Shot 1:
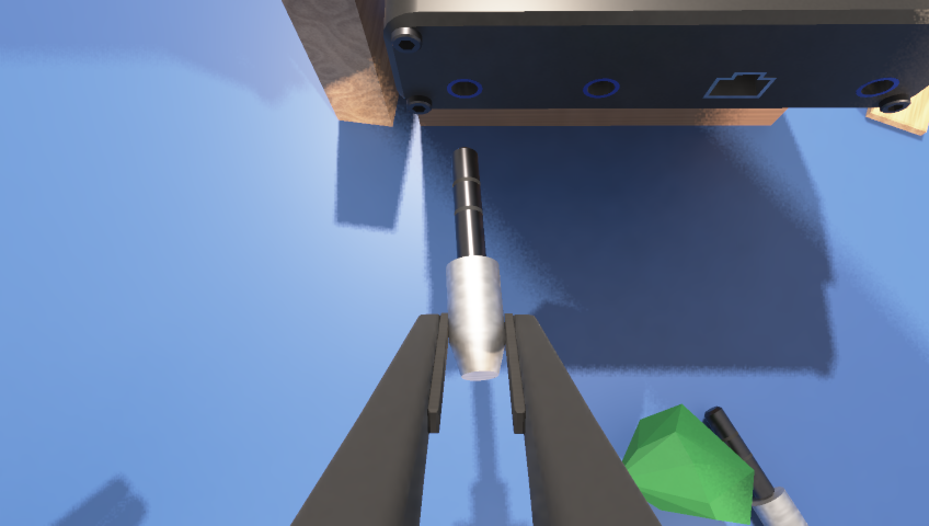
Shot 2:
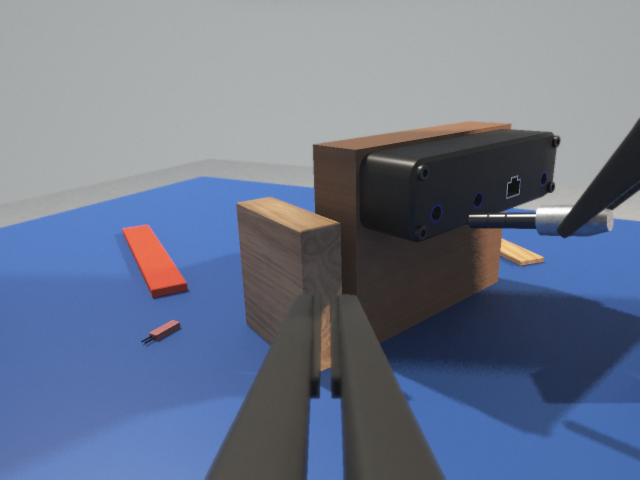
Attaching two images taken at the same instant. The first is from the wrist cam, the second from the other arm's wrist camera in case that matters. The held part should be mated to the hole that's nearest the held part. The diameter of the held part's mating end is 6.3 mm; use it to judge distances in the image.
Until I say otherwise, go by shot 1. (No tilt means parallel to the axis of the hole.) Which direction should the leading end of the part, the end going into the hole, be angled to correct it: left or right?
right
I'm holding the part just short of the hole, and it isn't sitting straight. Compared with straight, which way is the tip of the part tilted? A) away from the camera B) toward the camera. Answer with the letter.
A
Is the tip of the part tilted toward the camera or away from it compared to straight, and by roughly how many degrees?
Away from the camera, 11°
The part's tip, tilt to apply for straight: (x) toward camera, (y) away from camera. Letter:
x
